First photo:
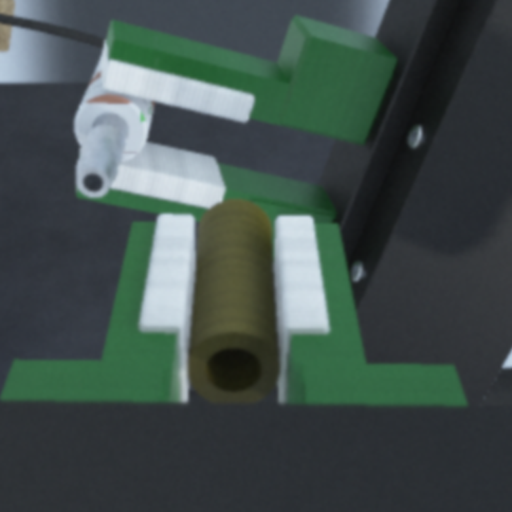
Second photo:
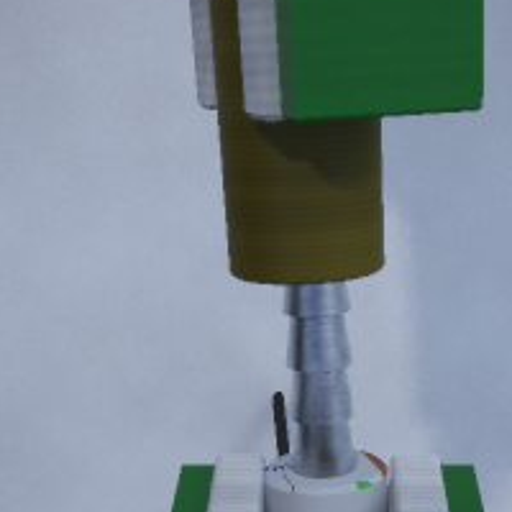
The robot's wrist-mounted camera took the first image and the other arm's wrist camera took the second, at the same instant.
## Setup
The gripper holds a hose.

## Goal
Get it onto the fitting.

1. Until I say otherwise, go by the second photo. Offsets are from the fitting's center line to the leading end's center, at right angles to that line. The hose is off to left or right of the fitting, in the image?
Left

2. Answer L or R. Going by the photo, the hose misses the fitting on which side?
L

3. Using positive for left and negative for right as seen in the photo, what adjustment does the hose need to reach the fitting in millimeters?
-0.7 mm

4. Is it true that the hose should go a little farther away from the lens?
Yes

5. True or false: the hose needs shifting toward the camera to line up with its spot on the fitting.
False

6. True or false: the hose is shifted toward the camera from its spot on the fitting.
True
